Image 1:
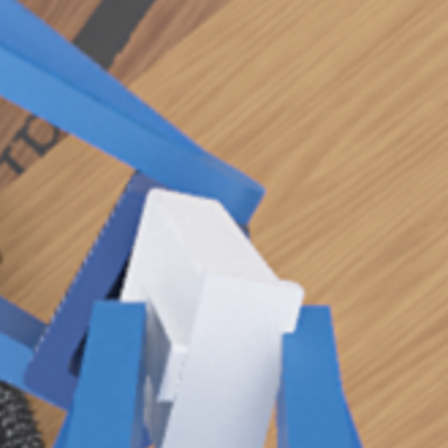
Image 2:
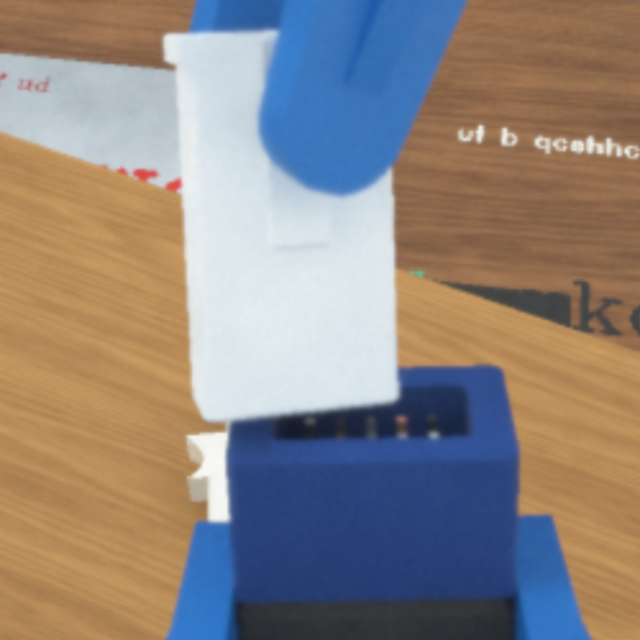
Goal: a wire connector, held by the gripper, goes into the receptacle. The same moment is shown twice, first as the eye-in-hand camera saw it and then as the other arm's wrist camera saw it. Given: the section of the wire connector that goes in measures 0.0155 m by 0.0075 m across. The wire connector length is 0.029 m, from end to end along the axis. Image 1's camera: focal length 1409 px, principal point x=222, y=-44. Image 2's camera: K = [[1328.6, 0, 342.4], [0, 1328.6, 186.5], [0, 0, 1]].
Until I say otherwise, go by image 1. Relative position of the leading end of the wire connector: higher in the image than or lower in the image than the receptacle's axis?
Higher
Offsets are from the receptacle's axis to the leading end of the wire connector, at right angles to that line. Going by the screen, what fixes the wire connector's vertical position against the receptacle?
Bring it lower
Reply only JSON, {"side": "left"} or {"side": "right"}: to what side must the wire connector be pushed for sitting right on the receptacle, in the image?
{"side": "left"}
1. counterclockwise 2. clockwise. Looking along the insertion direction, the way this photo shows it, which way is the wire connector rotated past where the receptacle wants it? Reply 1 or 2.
1
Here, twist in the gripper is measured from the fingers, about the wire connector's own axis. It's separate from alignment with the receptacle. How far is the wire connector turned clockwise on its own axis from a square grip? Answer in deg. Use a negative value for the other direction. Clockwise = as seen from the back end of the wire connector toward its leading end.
13
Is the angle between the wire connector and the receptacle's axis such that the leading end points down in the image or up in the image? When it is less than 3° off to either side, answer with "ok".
Up
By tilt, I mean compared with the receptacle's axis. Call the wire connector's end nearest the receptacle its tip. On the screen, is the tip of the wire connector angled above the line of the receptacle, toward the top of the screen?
Yes
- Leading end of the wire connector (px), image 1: x=166, y=269
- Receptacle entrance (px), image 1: x=137, y=320
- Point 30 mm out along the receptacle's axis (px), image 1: x=115, y=414
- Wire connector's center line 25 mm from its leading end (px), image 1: x=217, y=364
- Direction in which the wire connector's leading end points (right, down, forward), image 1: [-0.21, -0.09, 0.97]
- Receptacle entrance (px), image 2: x=371, y=412
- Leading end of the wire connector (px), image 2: x=294, y=400
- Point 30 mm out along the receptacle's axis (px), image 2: x=362, y=52
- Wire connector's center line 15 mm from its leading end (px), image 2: x=287, y=216
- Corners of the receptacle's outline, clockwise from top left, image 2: x=275, y=389, x=465, y=385, x=473, y=436, x=269, y=440
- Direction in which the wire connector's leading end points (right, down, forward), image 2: [0.03, 0.99, 0.14]
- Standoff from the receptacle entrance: 1 mm
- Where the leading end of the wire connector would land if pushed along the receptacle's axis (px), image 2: x=295, y=414
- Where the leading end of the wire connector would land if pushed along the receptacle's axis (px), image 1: x=167, y=266
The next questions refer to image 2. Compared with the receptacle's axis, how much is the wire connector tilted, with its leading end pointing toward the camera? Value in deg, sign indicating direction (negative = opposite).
13
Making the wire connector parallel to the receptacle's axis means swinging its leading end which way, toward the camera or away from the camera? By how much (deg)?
Away, 13°
